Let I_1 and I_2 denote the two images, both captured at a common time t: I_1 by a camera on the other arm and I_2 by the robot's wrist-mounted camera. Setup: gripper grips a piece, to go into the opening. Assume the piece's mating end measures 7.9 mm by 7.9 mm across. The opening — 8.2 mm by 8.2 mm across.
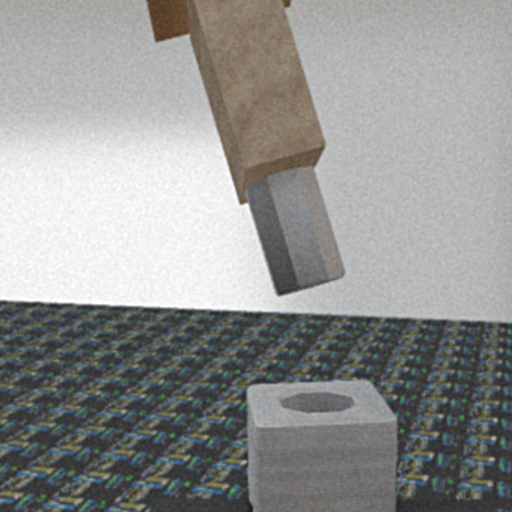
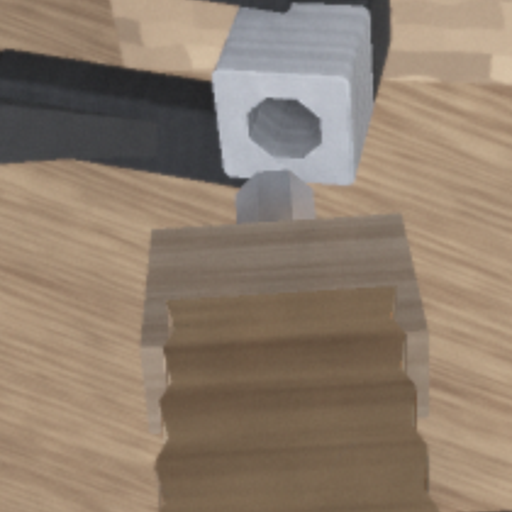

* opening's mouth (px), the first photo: (317, 400)
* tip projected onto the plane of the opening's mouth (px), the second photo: (298, 128)
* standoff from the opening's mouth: 12.7 mm
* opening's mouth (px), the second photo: (283, 130)
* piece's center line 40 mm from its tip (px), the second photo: (288, 420)
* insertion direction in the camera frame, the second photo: [0.23, -0.67, 0.71]
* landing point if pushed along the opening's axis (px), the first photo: (311, 395)
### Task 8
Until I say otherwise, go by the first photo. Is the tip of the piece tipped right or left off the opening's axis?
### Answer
right
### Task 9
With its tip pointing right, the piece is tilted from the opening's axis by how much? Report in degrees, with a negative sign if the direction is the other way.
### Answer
16
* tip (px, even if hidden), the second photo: (274, 203)
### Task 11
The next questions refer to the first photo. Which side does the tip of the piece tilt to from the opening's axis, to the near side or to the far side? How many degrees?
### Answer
near side, 13°
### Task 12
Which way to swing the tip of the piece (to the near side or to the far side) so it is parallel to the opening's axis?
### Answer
far side
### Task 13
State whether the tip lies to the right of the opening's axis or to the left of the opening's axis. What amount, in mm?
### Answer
left, 0.7 mm
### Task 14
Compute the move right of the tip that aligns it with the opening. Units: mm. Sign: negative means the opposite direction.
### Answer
0.7
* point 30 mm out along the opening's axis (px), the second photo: (220, 323)
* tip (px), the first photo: (310, 286)
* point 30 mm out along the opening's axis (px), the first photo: (316, 129)
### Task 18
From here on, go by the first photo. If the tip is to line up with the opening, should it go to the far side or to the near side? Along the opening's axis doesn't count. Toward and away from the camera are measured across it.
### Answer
near side
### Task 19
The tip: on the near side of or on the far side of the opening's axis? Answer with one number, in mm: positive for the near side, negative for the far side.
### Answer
-1.6
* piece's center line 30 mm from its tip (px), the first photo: (234, 33)
